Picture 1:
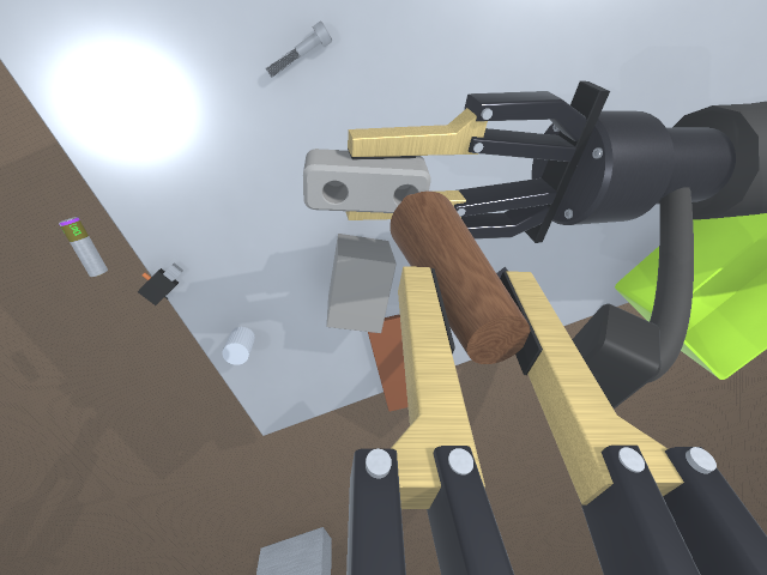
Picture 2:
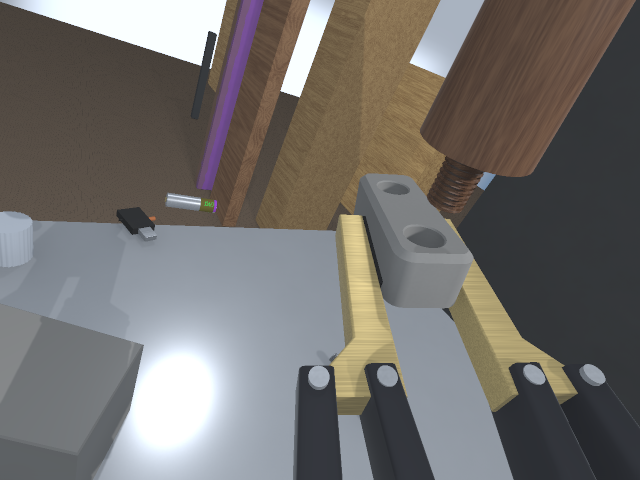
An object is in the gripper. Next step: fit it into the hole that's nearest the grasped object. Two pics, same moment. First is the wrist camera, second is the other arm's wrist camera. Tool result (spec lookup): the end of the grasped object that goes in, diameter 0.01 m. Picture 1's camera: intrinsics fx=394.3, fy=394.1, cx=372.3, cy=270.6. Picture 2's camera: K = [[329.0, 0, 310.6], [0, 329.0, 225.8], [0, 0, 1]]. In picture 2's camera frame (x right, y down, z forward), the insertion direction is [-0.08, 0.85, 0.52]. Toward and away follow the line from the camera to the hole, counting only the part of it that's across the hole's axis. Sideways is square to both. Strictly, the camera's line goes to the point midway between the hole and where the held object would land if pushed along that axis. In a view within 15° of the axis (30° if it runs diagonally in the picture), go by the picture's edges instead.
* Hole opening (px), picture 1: (406, 196)
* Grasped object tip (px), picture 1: (411, 204)
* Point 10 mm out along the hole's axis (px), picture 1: (409, 208)
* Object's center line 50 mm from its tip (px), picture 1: (453, 271)
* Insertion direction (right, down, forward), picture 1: [-0.06, -0.65, 0.76]
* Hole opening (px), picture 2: (424, 235)
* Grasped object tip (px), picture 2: (444, 202)
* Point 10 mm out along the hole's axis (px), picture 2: (434, 204)
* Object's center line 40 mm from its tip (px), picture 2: (537, 32)
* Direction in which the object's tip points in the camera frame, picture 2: [-0.19, 0.76, 0.62]
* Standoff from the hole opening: 0.0108 m
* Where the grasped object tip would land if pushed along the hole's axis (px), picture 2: (432, 236)
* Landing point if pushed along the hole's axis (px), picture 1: (407, 191)
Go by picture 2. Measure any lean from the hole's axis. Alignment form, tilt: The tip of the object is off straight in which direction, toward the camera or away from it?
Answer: The tip is off straight by 4° away from the camera.
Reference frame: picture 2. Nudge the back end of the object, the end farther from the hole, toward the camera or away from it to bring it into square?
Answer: Away from it
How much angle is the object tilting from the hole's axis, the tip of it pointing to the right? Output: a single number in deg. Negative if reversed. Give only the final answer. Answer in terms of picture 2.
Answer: -9
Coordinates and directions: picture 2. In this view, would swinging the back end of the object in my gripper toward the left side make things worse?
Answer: No
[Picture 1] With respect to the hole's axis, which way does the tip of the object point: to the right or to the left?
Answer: Left
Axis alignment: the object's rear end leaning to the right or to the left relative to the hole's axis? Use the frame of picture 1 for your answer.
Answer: Right
